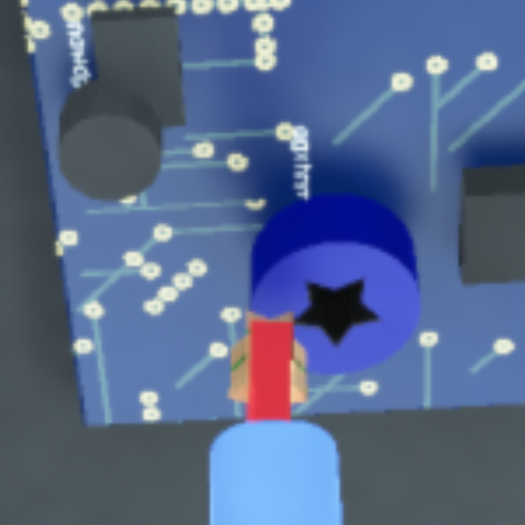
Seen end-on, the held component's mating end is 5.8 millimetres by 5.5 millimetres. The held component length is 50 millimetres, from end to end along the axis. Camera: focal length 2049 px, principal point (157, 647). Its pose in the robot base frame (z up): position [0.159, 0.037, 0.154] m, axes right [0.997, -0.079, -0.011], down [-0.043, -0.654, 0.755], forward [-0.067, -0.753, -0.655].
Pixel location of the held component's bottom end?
(268, 338)

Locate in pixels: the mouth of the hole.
(335, 310)

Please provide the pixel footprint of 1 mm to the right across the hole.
12.8

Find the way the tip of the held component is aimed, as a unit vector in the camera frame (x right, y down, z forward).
[0.04, -0.59, 0.81]

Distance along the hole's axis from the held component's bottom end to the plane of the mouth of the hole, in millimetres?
3.0 mm

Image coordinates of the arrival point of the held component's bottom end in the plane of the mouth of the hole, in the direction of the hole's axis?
(267, 313)

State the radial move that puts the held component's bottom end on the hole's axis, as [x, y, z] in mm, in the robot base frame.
[5.3, -0.1, 0.0]

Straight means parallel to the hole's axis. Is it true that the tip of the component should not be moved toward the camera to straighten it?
No

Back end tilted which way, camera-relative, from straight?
Toward the camera.

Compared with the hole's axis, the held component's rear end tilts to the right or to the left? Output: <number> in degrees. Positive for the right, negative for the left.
0

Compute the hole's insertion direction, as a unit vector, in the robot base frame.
[0.00, 0.00, -1.00]

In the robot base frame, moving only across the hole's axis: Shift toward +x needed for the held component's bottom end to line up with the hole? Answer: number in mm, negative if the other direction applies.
5.3

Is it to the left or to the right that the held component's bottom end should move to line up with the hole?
right

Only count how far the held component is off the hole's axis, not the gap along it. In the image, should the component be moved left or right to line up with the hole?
Right

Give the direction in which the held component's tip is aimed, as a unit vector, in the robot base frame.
[0.01, -0.23, -0.97]
